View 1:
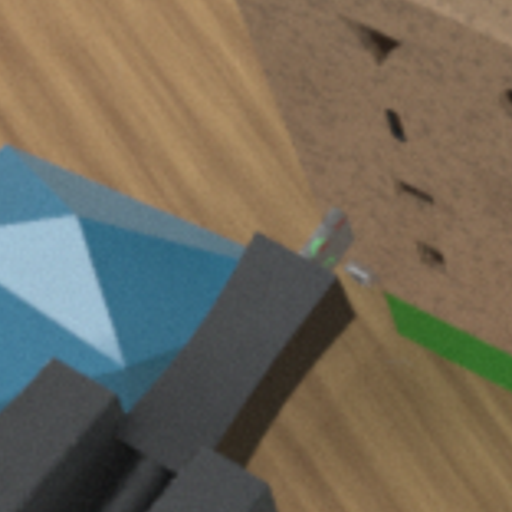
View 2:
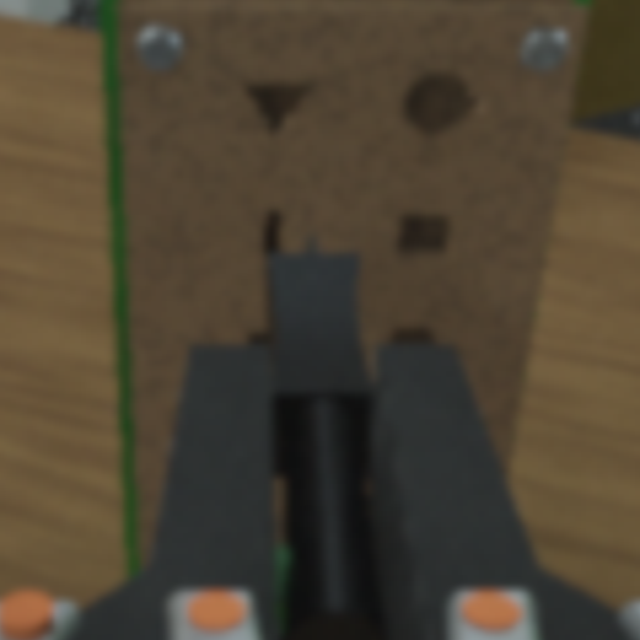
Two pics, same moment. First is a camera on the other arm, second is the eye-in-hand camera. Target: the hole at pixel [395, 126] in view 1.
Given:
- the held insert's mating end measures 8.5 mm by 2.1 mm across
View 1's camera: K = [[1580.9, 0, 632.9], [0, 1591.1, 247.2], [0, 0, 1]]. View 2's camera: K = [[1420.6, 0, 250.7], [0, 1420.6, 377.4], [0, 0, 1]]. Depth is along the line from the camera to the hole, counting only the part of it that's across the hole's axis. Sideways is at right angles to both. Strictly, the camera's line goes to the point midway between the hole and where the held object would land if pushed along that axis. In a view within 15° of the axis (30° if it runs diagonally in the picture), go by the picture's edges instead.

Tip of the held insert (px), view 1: [344, 222]
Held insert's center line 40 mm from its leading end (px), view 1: [150, 496]
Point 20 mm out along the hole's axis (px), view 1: [314, 247]
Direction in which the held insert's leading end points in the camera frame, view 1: [0.50, -0.79, 0.35]
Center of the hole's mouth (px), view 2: [272, 235]
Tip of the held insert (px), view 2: [310, 260]
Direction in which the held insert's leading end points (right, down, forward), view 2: [0.00, -0.62, 0.79]
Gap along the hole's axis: 17.4 mm
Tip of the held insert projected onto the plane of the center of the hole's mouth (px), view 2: [302, 195]
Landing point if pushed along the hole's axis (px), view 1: [416, 113]

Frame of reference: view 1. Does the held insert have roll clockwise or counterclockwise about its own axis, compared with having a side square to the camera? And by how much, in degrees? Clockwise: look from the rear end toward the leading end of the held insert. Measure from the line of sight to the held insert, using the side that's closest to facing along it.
Counterclockwise, 23°

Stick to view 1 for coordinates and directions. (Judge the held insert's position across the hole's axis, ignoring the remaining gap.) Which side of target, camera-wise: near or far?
Near.

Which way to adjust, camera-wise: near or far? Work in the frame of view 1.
Far.

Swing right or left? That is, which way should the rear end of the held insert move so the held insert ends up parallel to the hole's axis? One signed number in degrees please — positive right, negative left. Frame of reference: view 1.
2

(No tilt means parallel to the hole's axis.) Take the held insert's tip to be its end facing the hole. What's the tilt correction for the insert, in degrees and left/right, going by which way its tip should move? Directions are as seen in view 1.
2° left

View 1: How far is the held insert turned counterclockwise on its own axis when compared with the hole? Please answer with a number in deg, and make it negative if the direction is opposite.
1
